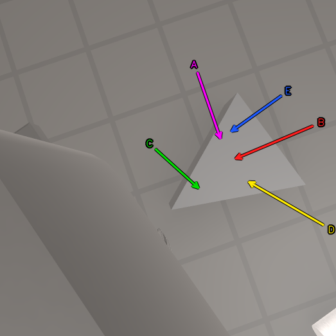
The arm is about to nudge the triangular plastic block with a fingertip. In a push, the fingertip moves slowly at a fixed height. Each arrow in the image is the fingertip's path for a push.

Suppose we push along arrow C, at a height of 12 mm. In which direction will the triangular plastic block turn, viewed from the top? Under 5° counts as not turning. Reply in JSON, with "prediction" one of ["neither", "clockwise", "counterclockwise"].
{"prediction": "counterclockwise"}
